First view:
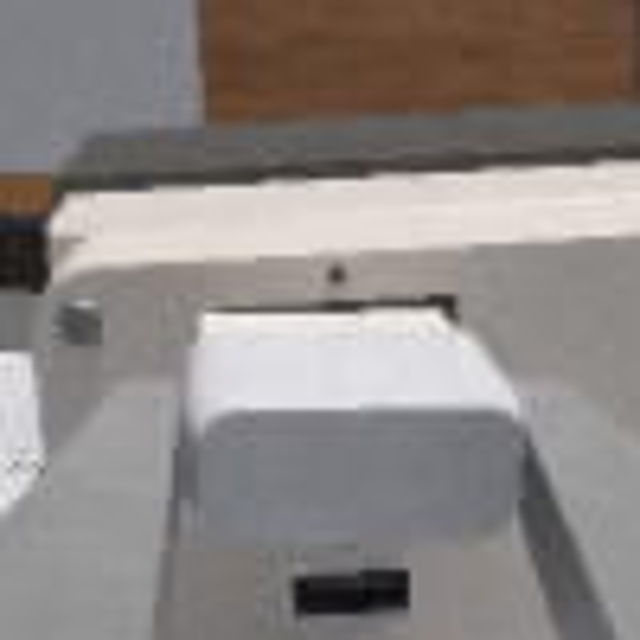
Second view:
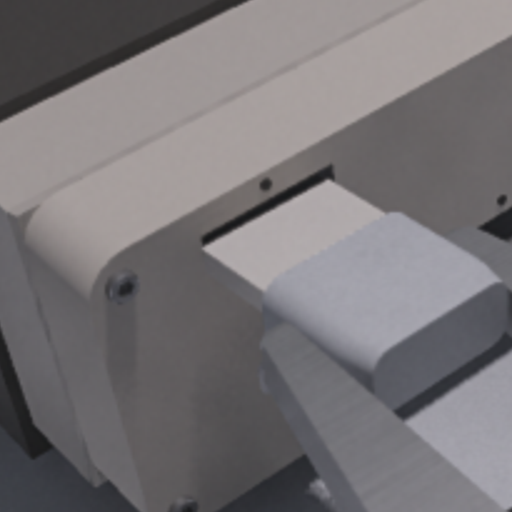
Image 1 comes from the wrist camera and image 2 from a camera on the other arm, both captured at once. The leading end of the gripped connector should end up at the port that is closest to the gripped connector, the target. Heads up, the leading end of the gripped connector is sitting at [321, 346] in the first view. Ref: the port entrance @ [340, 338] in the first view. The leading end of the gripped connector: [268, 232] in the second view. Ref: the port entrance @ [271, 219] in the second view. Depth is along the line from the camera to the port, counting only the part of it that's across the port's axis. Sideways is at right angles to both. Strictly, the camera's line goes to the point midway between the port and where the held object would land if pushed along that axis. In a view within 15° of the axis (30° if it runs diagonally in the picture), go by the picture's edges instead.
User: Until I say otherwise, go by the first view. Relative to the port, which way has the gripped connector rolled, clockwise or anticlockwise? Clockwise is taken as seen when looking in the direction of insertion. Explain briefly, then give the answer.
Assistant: Across its tip, its midline runs from [202, 348] to [438, 345]
Matched to the port, that would run from [202, 355] to [438, 338]
So it's rolled about 3° clockwise
Answer: clockwise
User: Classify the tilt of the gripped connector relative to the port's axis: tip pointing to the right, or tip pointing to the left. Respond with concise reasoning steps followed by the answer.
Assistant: Tip at [321, 346]
30 mm back along its center line: [351, 443]
If it were straight, that would be at [335, 451]
The difference has a component of 17.4 px to the right
At about 12.48 px/mm, that's 17.4 / 12.48 = 1.4 mm
Its rear end leans asin(1.4 / 30) = 3° that way, so its tip points to the left
Answer: left
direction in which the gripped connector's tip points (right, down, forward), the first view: [-0.04, -0.15, 0.99]
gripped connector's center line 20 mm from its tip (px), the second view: [356, 290]
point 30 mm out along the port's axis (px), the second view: [399, 314]
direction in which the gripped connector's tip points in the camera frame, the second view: [-0.66, -0.43, 0.61]
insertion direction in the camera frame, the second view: [-0.63, -0.47, 0.62]
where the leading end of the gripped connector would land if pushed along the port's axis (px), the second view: [261, 226]
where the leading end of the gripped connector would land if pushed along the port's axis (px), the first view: [320, 341]
